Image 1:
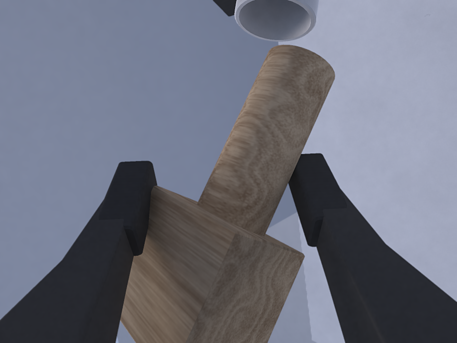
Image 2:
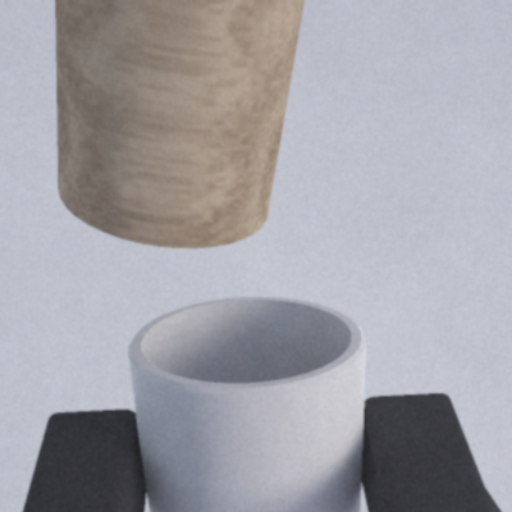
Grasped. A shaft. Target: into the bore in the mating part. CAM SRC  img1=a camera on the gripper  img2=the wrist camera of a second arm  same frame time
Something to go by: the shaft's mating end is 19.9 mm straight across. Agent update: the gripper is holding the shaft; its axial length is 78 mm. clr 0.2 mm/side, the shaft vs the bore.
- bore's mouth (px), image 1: [274, 21]
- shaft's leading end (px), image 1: [300, 67]
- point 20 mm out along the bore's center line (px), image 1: [263, 89]
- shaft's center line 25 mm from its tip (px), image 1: [263, 147]
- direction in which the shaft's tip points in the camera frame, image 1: [0.42, -0.90, 0.08]
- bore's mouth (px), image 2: [246, 336]
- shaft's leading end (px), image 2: [165, 196]
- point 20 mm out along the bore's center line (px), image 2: [234, 115]
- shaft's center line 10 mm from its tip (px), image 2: [174, 87]
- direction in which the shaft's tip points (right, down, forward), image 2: [-0.16, 0.73, 0.67]
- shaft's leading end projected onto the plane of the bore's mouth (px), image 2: [177, 317]
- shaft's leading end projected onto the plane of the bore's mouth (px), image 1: [306, 25]

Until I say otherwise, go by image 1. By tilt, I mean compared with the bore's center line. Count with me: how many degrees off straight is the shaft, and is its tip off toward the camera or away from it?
3 degrees, away from the camera.

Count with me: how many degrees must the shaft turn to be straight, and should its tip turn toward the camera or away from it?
3 degrees, toward the camera.

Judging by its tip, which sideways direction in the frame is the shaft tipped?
Right

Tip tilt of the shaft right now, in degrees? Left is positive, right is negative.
-15°

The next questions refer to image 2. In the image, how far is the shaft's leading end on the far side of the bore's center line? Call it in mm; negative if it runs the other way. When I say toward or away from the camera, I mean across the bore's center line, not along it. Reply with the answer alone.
6

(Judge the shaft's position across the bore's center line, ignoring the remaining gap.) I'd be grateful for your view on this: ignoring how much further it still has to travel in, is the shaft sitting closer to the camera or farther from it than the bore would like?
farther
